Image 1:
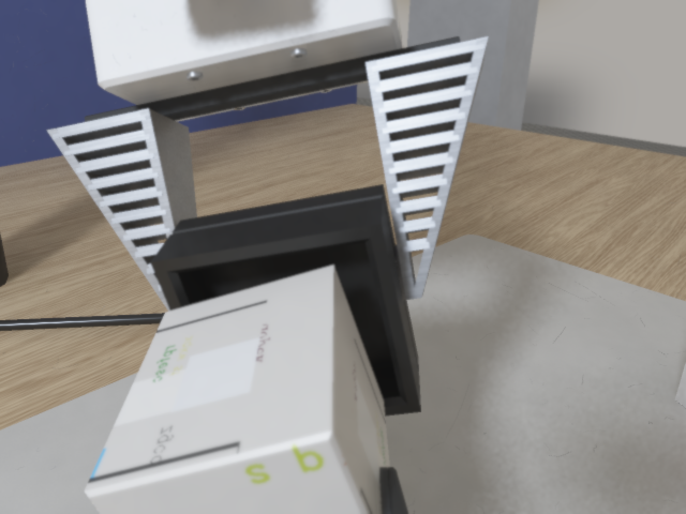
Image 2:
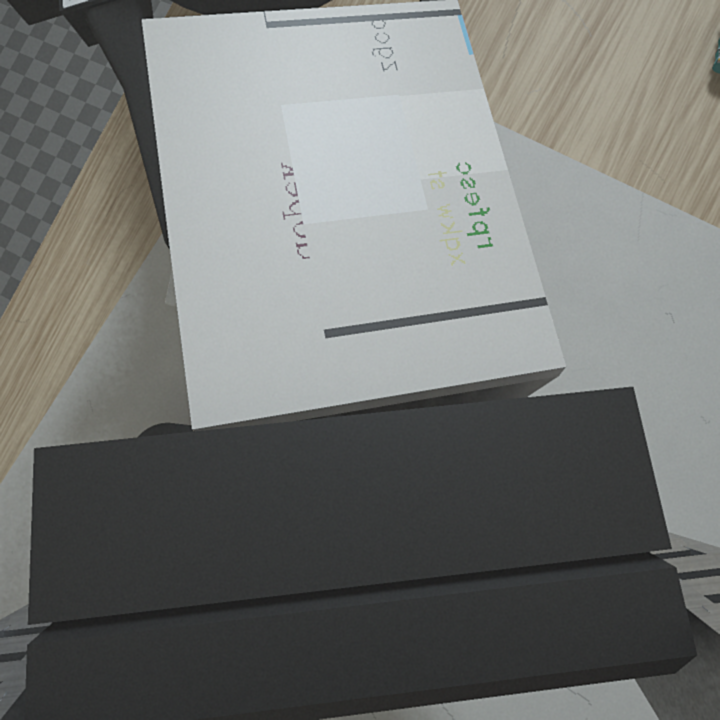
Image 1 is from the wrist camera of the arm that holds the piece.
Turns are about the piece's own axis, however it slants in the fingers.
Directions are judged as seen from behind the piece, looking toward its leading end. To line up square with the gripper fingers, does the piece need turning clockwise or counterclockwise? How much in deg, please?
clockwise, 16°
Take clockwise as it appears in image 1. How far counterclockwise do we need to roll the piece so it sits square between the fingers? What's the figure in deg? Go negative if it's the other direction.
-16
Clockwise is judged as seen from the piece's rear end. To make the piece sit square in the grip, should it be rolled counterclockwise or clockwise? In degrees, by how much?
clockwise, 16°
